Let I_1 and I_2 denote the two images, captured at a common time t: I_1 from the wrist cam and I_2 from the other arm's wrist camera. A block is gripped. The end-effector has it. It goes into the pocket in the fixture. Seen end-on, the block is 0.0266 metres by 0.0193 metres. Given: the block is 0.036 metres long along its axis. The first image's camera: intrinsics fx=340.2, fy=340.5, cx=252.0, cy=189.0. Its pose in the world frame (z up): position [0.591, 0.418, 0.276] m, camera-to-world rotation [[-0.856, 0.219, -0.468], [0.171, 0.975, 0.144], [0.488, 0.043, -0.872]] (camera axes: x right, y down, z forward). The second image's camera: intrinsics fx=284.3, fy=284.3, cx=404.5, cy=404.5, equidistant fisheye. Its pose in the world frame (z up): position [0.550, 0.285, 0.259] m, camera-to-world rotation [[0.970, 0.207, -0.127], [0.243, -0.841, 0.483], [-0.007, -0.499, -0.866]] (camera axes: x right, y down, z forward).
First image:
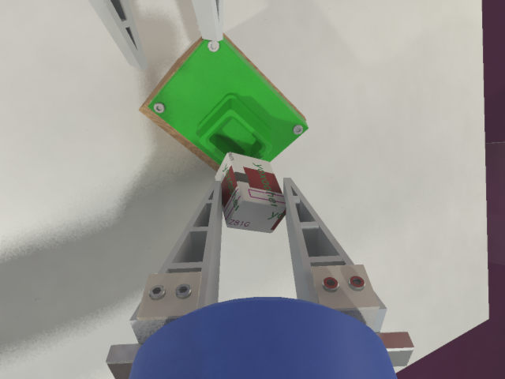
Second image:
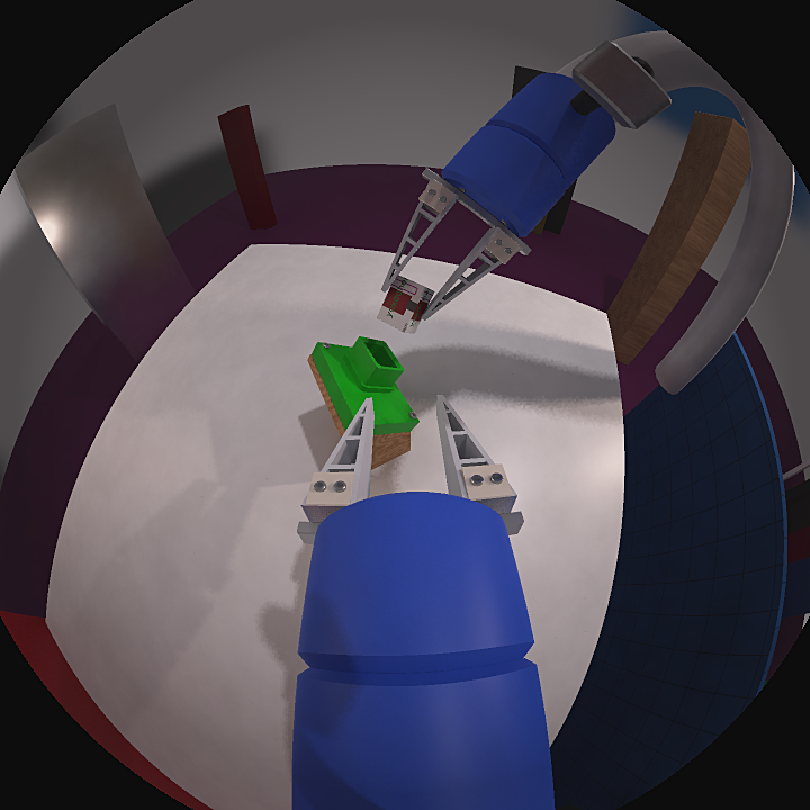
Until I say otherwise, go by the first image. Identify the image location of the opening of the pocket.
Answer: (236, 144)
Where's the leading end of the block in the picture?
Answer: (242, 169)
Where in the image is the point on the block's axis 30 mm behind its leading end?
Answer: (255, 209)
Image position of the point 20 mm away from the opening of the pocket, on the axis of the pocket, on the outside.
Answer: (236, 160)
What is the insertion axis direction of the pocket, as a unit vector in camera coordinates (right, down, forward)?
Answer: [-0.05, -0.56, 0.83]
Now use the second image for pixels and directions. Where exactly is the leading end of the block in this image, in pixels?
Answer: (395, 325)
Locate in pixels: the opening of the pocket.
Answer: (381, 353)
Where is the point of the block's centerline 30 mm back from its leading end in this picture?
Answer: (412, 289)
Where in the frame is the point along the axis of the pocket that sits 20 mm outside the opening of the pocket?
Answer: (395, 333)
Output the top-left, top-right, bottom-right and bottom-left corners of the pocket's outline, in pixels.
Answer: (364, 339), (383, 343), (399, 366), (379, 364)
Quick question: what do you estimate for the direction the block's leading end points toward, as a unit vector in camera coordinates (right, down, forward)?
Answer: [-0.41, 0.83, 0.38]
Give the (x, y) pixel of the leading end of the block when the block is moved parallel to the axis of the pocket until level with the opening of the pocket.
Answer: (379, 349)
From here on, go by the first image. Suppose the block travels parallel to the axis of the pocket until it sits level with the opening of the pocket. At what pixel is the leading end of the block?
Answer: (241, 149)
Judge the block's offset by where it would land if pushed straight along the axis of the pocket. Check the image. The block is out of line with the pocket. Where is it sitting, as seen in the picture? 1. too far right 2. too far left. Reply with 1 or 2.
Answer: 1
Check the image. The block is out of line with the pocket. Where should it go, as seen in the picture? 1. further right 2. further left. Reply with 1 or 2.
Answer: 2
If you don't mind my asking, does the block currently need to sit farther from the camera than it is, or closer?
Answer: closer
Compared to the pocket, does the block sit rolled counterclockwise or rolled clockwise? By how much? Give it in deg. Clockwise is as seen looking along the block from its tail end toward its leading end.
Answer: Counterclockwise, 20°
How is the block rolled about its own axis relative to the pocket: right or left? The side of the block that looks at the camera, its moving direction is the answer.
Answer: Left
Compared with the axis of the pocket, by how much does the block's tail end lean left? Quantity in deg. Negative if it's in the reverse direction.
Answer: -11
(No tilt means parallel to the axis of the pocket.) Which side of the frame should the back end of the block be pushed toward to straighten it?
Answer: Left
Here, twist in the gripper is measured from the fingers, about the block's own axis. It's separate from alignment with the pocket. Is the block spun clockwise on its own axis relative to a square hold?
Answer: Yes
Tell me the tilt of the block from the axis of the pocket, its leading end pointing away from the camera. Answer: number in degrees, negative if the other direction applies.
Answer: -11
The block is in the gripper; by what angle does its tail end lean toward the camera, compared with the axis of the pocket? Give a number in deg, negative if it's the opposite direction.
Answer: -11
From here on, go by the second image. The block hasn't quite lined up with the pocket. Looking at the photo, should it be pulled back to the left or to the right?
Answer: It should be pulled back to the right.
